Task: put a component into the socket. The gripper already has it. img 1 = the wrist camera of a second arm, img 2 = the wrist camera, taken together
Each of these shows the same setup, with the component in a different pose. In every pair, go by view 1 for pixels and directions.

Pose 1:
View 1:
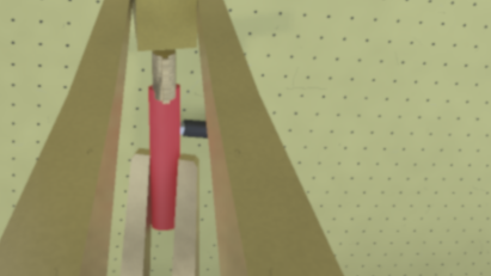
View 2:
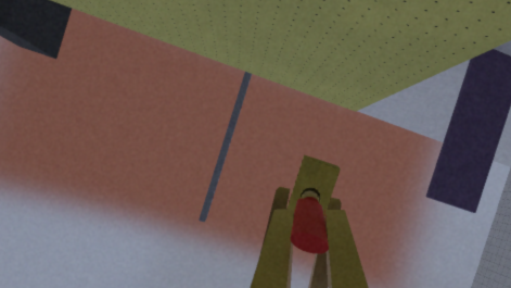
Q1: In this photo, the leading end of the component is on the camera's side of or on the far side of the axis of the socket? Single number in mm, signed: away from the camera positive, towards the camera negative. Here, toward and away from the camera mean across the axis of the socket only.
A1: 0.2
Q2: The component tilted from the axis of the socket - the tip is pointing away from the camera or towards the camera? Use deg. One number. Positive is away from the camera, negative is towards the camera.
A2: 0

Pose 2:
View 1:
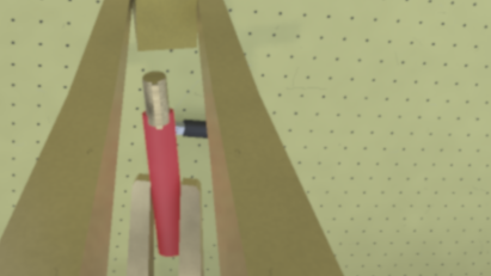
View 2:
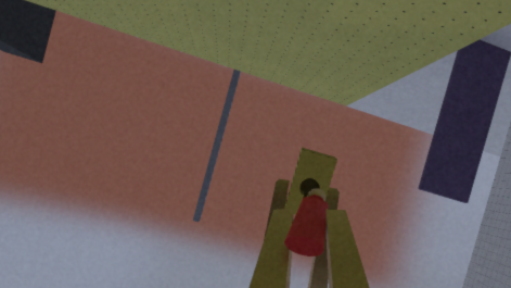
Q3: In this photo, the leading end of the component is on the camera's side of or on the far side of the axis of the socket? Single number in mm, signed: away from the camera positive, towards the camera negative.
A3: -1.2
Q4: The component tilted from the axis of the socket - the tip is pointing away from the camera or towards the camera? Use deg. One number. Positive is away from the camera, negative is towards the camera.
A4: 2

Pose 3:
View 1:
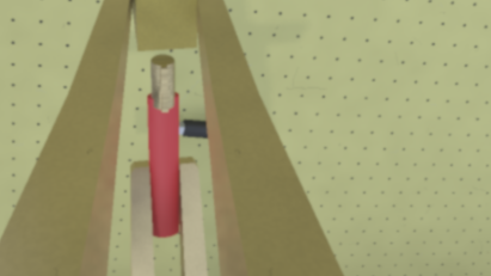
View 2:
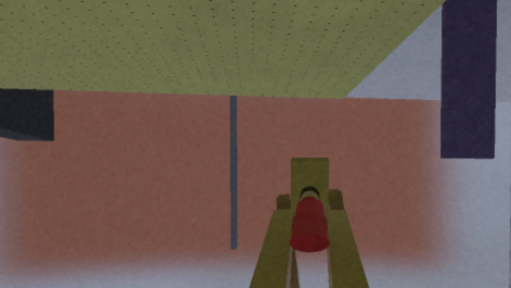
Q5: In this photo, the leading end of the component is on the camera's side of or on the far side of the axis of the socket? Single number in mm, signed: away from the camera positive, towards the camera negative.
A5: 0.0
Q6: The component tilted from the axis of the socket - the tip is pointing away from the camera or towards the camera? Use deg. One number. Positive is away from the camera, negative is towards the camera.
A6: 0

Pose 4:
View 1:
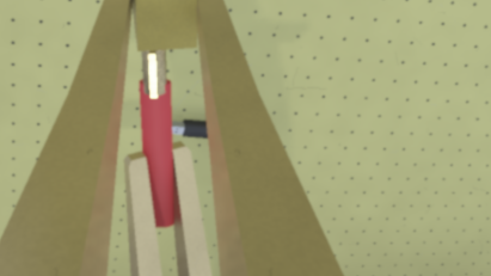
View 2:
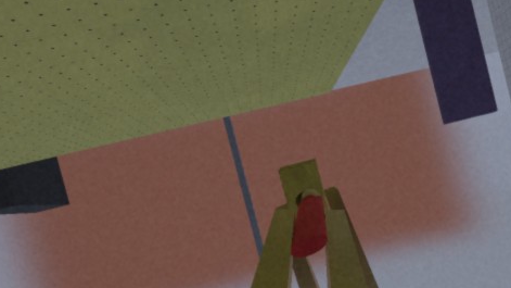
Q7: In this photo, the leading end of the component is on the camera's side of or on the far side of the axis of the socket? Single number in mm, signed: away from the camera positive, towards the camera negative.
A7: 1.9
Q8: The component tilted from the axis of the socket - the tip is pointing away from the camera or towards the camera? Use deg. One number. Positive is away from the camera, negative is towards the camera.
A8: 1

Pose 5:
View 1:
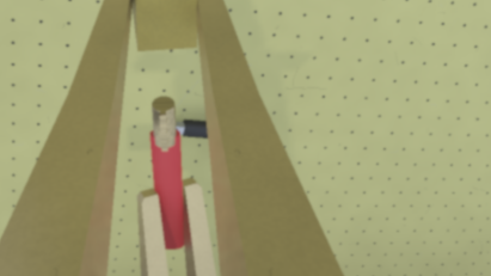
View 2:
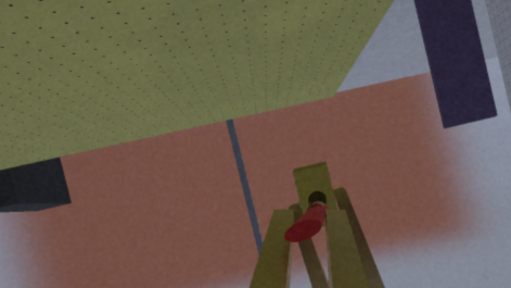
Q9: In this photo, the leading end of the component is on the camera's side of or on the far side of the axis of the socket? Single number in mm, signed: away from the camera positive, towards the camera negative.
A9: -0.2
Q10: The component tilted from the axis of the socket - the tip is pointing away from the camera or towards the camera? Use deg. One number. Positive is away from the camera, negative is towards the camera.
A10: -7
